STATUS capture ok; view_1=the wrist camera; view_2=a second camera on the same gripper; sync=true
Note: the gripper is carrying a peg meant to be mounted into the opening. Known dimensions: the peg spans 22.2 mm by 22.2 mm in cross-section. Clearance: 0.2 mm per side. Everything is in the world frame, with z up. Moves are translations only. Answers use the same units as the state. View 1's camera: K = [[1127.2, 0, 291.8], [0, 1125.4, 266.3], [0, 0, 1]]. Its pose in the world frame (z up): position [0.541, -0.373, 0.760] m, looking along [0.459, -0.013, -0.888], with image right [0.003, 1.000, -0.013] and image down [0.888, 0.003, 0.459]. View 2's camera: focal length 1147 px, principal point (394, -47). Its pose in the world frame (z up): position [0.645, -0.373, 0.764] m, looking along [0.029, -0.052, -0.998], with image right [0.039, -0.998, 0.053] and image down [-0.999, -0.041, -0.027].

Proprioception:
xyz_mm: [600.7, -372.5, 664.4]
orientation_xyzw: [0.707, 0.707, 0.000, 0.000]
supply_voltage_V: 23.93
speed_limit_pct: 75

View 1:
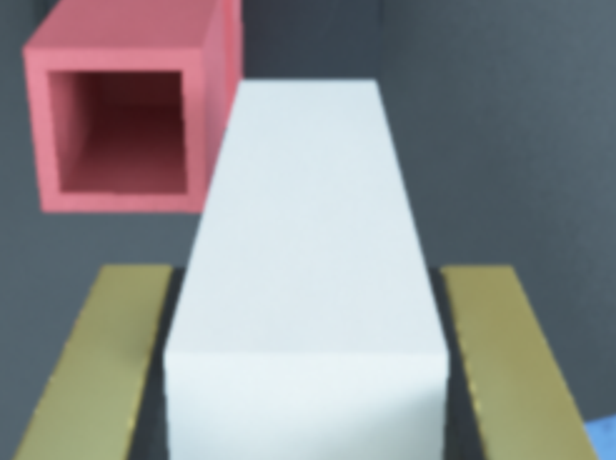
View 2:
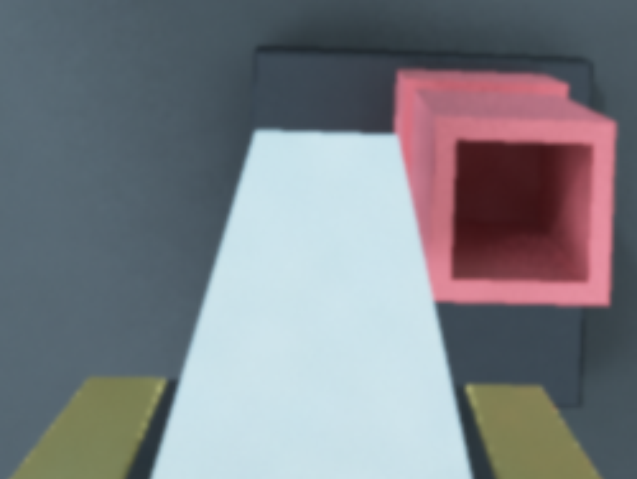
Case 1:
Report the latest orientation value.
[0.707, 0.707, 0.000, 0.000]
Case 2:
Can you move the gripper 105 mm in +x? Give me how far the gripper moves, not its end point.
[105.0, 0.0, 0.0]
